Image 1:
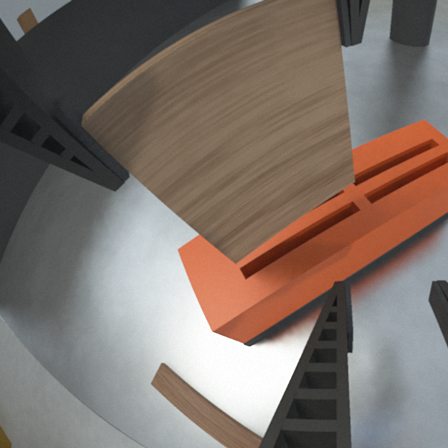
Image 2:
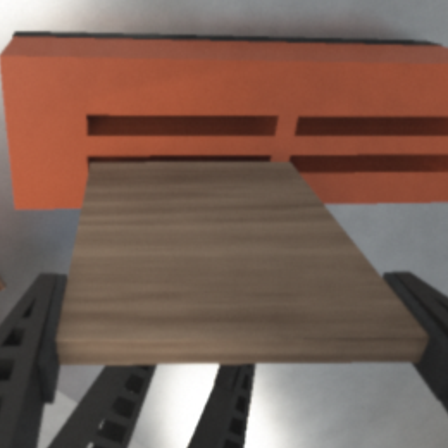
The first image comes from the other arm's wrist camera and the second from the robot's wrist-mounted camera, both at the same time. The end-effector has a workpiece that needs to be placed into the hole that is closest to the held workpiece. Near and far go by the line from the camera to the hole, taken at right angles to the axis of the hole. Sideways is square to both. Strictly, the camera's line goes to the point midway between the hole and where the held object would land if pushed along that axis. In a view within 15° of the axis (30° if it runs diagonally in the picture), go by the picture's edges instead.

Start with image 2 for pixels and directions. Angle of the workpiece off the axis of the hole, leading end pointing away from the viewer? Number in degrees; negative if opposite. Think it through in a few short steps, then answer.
If it were straight, the workpiece would be seen about 25° from end-on
It's seen about 22° from end-on
Its rear end leans 25 - 22 = 3° toward the viewer, so its leading end points away from the viewer
Final answer: 3

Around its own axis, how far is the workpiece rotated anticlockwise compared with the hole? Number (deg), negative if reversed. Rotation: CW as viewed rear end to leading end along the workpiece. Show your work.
Across its leading end, its midline runs from [90, 171] to [288, 170]
Matched to the hole, that would run from [90, 168] to [288, 173]
So it's rolled about 2° anticlockwise
Final answer: 2

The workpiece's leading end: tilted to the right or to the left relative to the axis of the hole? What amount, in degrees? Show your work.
Leading end at [189, 170]
50 mm back along its center line: [210, 243]
If it were straight, that would be at [229, 244]
The difference has a component of 16.2 px to the left
At about 4.01 px/mm, that's 16.2 / 4.01 = 4.0 mm
Its rear end leans asin(4.0 / 50) = 5° that way, so its leading end points to the right
Final answer: 5 degrees right

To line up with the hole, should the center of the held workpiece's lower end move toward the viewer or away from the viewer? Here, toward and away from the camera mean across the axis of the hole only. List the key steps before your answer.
Image 2: leading end at [189, 170], hole at [180, 164]
Image 1: leading end at [292, 216], hole at [300, 237]
Let g be the gap along the axis, d the offset away from image 2's camera, and s the offset to the right in image 2
s ≈ 1.9 mm
In image 2 it looks 3.2 mm out along the axis: 0.4 g + 0.92 d - 0.01 s = 3.2
In image 1 it looks 10.5 mm out along the axis: 0.5 g - 0.6 d + 0.63 s = 10.5
Solving: g = 15.0 mm, d = -3.0 mm
Final answer: away
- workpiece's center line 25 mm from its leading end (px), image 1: [276, 184]
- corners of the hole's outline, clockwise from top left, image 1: [239, 268], [352, 200], [360, 210], [245, 279]
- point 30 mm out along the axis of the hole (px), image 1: [290, 203]
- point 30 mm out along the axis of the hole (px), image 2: [197, 198]
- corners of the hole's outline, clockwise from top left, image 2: [87, 155], [271, 155], [268, 173], [87, 175]
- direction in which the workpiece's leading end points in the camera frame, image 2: [-0.01, -0.52, 0.85]
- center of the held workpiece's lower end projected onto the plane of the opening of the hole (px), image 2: [181, 155]
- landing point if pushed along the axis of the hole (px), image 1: [297, 232]

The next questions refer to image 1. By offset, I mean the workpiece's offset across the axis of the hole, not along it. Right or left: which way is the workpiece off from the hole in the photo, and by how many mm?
Left, 0.8 mm

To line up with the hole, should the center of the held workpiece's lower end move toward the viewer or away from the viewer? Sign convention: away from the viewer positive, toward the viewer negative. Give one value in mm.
-3.5
